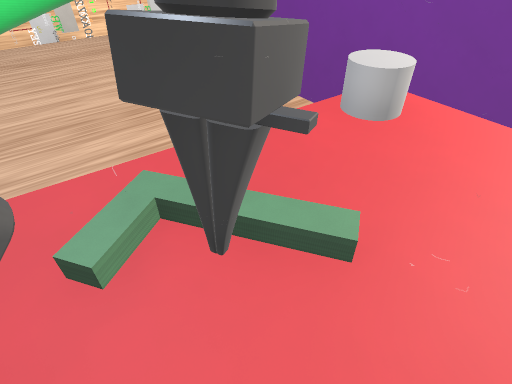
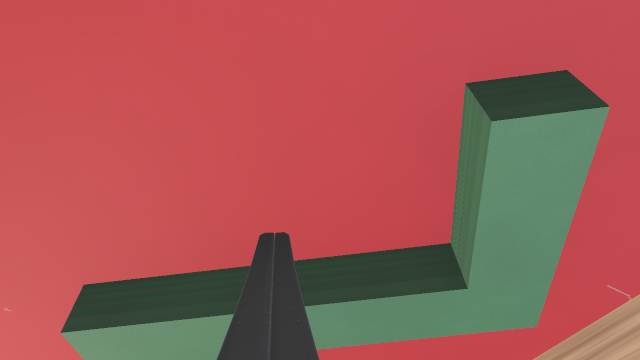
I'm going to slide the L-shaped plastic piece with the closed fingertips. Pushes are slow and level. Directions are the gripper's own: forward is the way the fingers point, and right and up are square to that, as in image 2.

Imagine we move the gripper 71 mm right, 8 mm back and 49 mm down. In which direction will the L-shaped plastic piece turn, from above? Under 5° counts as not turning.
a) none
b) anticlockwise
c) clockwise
c

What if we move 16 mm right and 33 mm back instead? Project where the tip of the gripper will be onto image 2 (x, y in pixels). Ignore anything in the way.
[334, 345]

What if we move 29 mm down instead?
[280, 285]
